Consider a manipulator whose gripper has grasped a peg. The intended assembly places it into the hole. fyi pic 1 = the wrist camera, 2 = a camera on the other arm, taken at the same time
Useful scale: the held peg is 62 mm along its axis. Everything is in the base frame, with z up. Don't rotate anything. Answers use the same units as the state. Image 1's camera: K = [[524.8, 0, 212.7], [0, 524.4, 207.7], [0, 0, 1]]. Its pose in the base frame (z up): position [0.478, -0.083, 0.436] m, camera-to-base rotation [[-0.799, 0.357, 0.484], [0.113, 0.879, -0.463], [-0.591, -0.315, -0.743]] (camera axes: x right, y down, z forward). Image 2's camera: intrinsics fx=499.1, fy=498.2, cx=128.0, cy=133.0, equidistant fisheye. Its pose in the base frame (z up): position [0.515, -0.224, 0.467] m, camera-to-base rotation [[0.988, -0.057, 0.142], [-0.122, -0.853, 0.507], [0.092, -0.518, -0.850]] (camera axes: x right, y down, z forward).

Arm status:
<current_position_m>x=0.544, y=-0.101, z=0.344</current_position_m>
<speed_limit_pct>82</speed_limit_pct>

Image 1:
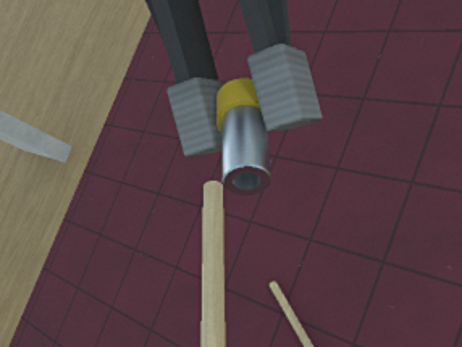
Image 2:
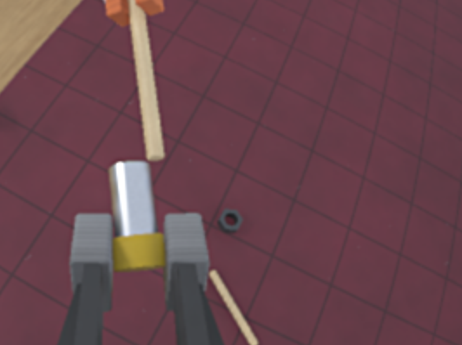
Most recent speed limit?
82%

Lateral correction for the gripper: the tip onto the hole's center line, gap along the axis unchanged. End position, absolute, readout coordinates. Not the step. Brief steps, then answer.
Now at x=0.544, y=-0.101, z=0.344
Move by x=-0.008, y=0.001, z=-0.005
x: 0.544 - 0.008 = 0.536
y: -0.101 + 0.001 = -0.100
z: 0.344 - 0.005 = 0.339
Final answer: x=0.536, y=-0.100, z=0.339
